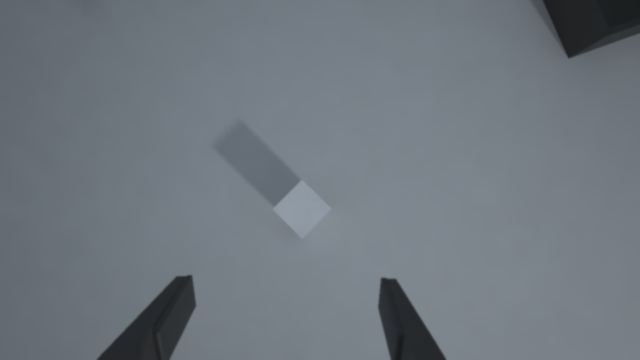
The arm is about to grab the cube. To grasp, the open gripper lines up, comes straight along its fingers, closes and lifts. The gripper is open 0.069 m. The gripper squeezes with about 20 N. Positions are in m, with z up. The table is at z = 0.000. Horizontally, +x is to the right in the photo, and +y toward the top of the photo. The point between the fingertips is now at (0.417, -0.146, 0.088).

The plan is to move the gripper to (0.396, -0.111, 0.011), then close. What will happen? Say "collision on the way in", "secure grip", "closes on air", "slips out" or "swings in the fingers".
collision on the way in

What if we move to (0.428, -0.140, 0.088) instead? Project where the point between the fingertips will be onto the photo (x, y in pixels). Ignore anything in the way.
(314, 274)

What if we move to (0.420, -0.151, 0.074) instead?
(297, 295)

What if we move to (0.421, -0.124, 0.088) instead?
(296, 232)

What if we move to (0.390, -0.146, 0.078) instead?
(222, 285)

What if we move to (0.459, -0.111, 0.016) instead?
(365, 202)

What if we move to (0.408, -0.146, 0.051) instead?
(274, 272)

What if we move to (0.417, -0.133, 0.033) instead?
(296, 241)

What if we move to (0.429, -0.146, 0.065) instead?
(316, 278)
